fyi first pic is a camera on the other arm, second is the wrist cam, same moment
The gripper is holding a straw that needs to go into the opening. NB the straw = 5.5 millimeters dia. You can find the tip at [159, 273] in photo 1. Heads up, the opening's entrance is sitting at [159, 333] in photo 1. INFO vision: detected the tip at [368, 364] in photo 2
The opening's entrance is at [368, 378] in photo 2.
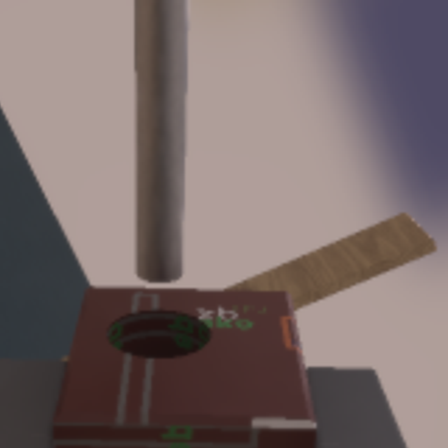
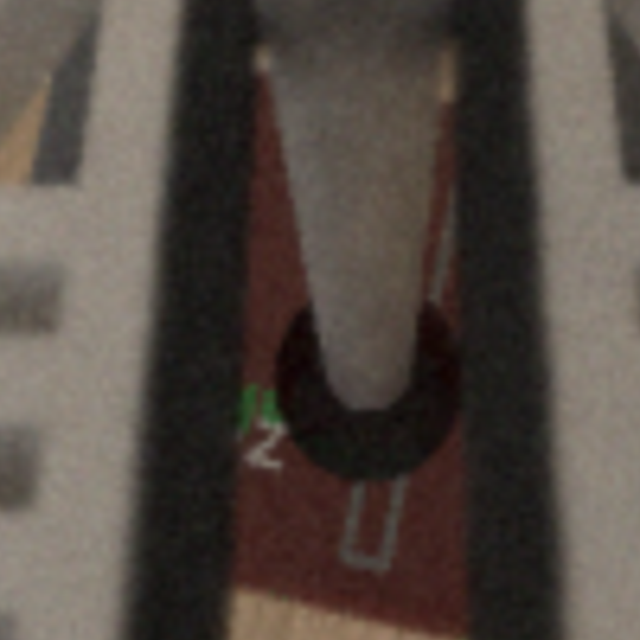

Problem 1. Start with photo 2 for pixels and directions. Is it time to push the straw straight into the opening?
Yes. It's lined up and straight, so guide it straight in.
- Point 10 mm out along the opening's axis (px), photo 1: [159, 257]
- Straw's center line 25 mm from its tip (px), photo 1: [161, 54]
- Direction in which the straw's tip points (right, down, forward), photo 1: [-0.03, 0.86, 0.52]
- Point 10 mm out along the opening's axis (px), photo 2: [368, 360]
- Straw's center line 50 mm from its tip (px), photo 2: [363, 233]
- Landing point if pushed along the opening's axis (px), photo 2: [368, 378]
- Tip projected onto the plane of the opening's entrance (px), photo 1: [159, 333]
